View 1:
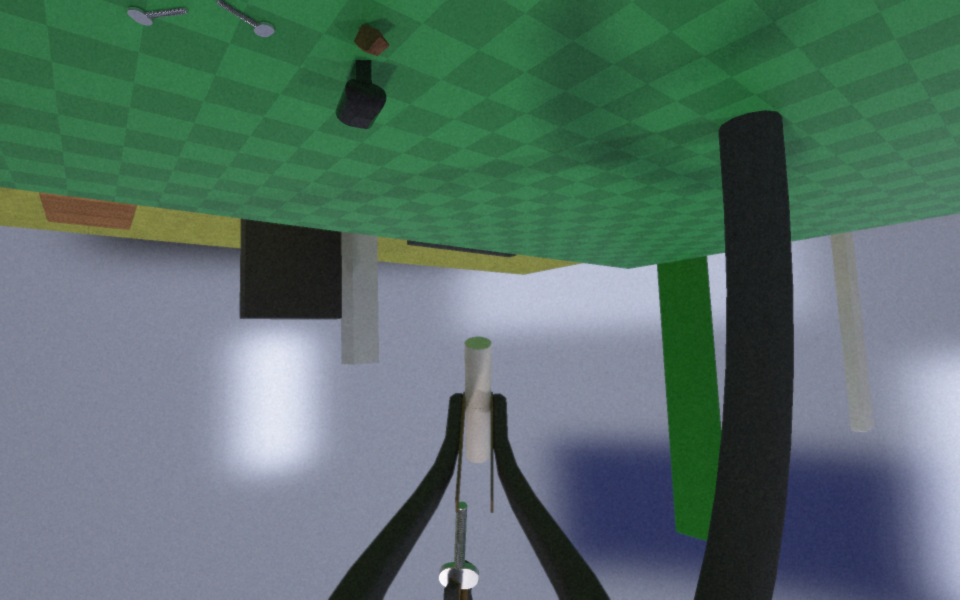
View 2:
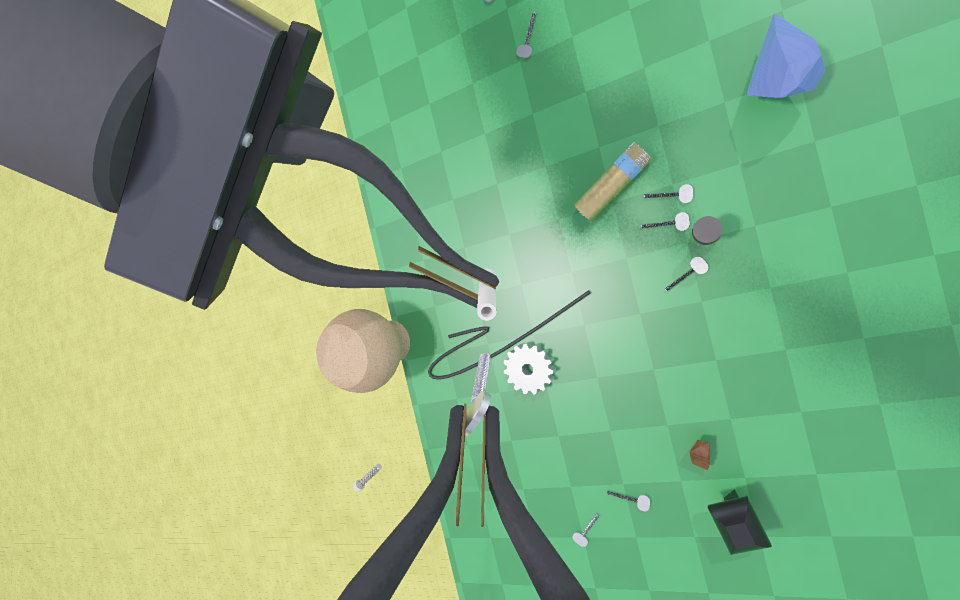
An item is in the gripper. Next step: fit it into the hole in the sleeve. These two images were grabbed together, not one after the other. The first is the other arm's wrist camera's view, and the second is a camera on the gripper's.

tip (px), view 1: [461, 505]
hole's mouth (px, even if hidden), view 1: [477, 454]
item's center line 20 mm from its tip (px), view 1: [460, 549]
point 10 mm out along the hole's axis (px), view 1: [477, 478]
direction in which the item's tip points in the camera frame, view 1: [0.04, -0.94, -0.33]
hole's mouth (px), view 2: [486, 311]
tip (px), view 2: [485, 356]
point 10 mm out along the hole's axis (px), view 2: [486, 322]
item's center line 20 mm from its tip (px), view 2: [479, 388]
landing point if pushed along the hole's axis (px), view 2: [485, 325]
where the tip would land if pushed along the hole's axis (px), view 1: [460, 448]

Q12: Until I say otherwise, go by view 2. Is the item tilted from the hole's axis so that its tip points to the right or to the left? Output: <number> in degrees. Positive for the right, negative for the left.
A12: 5

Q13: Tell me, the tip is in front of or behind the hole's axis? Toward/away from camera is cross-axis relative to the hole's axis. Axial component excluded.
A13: behind

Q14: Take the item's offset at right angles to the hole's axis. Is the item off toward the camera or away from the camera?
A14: away from the camera

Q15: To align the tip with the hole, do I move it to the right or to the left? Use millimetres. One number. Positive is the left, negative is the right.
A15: 0

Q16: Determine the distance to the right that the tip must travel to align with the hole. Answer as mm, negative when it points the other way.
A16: 0

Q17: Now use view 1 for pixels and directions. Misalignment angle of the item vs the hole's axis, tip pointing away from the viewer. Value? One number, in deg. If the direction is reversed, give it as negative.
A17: 4

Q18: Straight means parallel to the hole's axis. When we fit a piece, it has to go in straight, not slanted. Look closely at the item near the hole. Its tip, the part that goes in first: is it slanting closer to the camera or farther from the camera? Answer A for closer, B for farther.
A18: B
